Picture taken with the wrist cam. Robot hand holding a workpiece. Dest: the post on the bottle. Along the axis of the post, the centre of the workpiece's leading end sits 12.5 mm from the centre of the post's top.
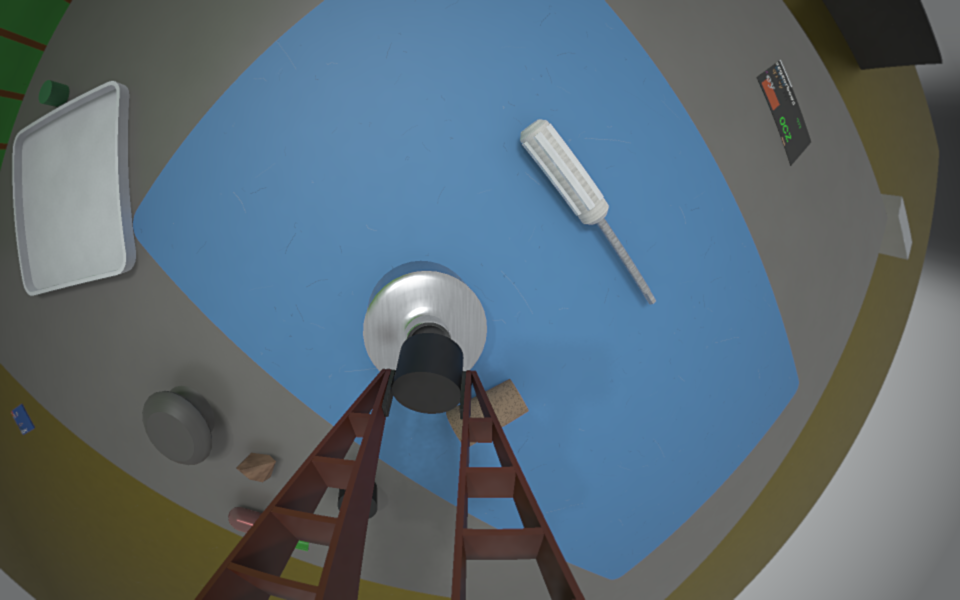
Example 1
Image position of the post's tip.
(428, 344)
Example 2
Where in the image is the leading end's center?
(431, 355)
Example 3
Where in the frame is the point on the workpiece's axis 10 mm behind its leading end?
(429, 374)
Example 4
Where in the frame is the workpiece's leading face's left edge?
(401, 356)
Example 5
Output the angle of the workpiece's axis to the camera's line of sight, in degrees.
48
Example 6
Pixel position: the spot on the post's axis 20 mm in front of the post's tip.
(433, 362)
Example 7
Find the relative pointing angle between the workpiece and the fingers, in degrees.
6
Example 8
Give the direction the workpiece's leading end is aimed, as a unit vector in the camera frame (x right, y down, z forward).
[0.00, -0.63, 0.78]
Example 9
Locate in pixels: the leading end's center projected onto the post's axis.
(431, 355)
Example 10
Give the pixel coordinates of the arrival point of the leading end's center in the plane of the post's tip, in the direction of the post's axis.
(428, 344)
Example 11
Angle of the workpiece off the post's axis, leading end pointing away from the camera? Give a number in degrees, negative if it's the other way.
-22
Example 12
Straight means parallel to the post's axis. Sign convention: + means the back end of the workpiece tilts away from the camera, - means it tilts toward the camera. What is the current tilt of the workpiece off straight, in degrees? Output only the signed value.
+22
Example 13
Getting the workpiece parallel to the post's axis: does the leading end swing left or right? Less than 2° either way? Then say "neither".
left
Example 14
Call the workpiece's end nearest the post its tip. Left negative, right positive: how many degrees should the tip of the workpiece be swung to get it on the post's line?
-17°
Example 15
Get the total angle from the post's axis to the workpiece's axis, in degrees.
28
